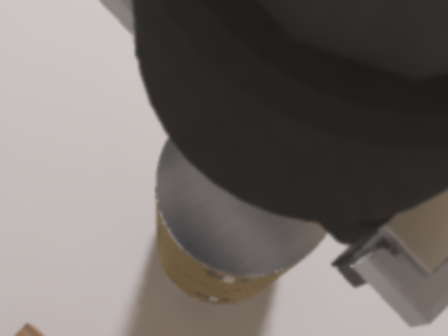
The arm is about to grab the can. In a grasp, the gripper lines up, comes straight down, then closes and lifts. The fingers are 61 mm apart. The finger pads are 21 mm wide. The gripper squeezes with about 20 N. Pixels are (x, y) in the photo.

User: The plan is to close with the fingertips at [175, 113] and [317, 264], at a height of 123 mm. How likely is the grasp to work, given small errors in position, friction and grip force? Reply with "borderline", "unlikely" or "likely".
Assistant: likely
